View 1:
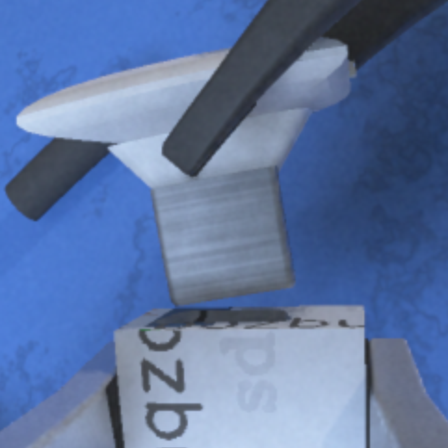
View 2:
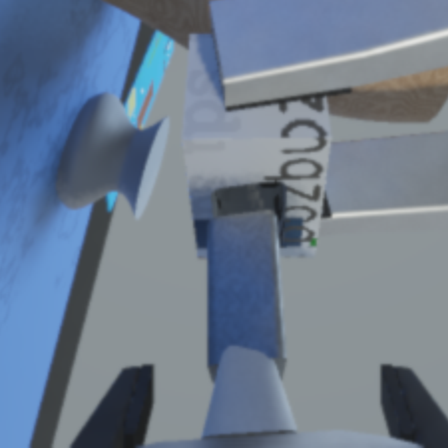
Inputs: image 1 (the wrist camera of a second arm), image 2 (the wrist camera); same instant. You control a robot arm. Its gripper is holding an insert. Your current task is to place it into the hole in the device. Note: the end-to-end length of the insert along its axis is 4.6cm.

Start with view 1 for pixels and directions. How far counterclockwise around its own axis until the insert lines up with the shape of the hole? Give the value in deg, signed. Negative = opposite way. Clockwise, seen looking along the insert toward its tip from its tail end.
0
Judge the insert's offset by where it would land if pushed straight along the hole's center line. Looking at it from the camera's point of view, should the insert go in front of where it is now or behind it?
front
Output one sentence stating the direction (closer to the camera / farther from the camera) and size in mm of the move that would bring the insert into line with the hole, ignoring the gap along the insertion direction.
Move it 1 mm closer to the camera.
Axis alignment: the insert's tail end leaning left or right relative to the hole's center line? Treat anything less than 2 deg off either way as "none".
Left
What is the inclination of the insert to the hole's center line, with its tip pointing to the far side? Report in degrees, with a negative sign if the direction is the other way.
0
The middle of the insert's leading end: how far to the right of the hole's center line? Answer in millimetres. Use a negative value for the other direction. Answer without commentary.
2
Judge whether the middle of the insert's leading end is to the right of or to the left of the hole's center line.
Right
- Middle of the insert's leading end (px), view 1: (237, 292)
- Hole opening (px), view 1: (226, 316)
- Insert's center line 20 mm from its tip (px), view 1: (220, 194)
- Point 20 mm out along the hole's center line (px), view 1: (223, 216)
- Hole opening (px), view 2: (249, 216)
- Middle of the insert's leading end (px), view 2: (242, 233)
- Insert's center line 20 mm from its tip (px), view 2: (246, 349)
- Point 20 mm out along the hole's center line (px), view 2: (250, 321)
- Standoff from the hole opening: 5 mm
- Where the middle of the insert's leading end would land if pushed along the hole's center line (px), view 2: (241, 211)
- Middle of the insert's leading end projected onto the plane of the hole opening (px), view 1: (238, 314)
